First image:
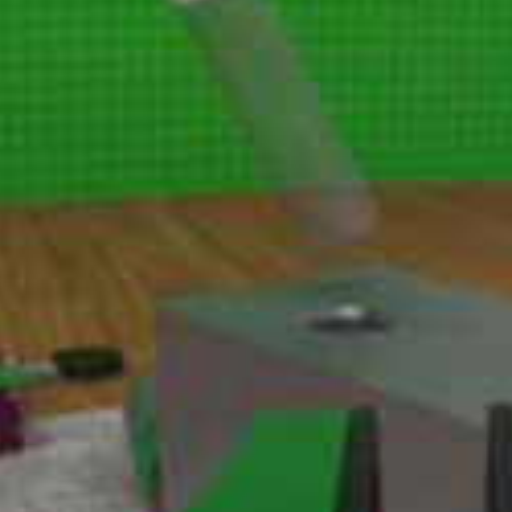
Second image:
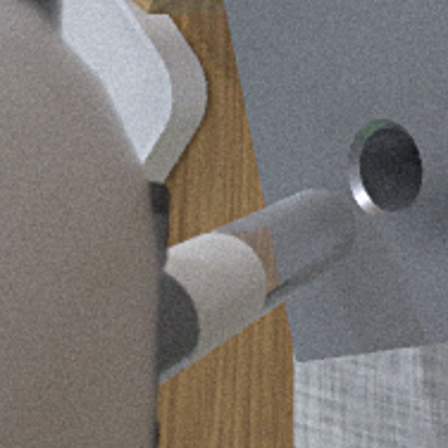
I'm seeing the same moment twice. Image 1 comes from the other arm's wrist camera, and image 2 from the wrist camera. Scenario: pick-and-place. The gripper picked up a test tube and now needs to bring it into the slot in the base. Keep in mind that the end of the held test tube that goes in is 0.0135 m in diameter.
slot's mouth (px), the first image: (349, 319)
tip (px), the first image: (345, 234)
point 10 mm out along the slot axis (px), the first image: (349, 261)
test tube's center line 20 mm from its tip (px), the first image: (292, 137)
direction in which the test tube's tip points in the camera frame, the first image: [0.41, 0.79, 0.45]
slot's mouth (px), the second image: (384, 170)
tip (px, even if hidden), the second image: (318, 228)
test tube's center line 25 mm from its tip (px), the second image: (273, 252)
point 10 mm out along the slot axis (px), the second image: (343, 176)
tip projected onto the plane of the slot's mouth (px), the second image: (371, 219)
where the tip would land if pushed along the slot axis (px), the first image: (344, 305)
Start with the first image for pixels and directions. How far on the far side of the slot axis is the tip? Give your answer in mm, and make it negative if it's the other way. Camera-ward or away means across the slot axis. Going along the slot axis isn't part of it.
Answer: +9
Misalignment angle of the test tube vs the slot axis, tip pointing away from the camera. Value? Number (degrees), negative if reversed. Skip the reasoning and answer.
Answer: +14
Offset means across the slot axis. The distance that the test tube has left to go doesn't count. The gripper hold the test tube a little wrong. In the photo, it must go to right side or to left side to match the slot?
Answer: Right side
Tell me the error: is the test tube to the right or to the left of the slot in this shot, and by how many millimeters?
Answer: To the left, 1 millimeter
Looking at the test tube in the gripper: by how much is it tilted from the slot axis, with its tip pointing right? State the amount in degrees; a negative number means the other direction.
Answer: +27
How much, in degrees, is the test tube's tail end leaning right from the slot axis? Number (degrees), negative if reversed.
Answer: -27
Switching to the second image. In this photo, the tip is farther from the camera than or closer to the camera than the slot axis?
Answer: farther
